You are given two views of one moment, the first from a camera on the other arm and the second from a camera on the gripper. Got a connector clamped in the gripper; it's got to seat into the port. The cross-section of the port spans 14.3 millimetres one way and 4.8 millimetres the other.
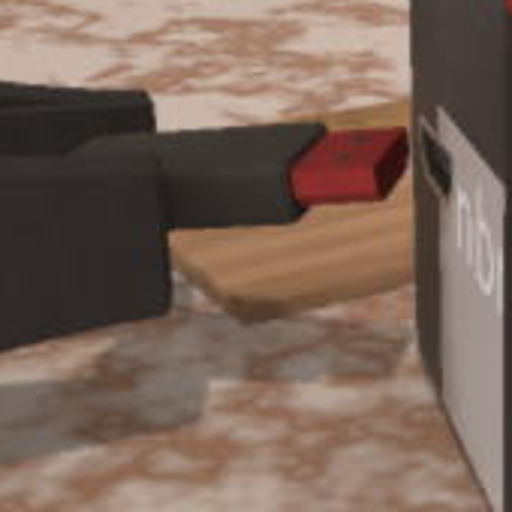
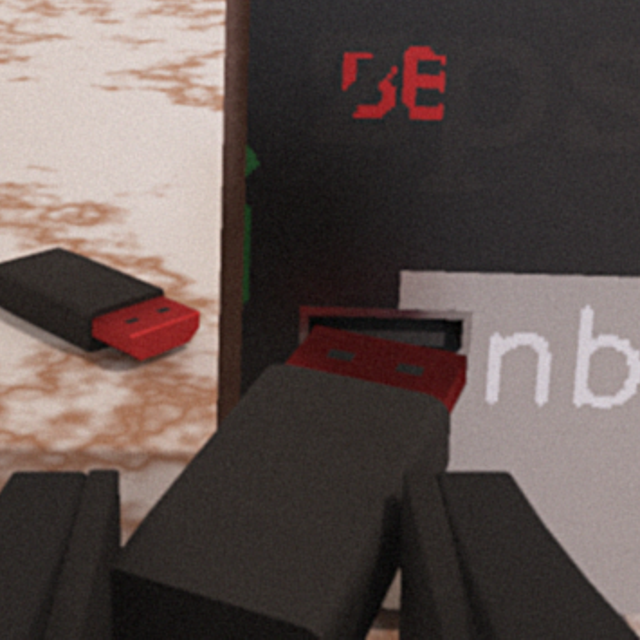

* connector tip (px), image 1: (394, 166)
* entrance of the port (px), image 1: (436, 163)
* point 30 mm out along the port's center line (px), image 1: (142, 186)
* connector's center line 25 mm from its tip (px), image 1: (170, 179)
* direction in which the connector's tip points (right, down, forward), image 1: [0.99, -0.04, -0.16]
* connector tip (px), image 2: (390, 361)
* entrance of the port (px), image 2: (385, 341)
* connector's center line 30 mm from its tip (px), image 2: (249, 581)
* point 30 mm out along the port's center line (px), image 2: (431, 523)
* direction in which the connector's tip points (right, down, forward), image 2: [0.41, -0.29, 0.87]
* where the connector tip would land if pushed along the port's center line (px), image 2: (385, 340)
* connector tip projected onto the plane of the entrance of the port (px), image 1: (436, 162)

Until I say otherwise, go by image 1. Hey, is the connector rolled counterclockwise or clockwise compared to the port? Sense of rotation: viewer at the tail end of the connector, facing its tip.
counterclockwise

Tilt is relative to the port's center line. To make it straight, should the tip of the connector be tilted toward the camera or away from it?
The tip should be tilted 25° away from the camera.

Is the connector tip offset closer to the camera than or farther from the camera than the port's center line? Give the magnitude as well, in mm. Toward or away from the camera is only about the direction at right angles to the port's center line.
0.0 mm
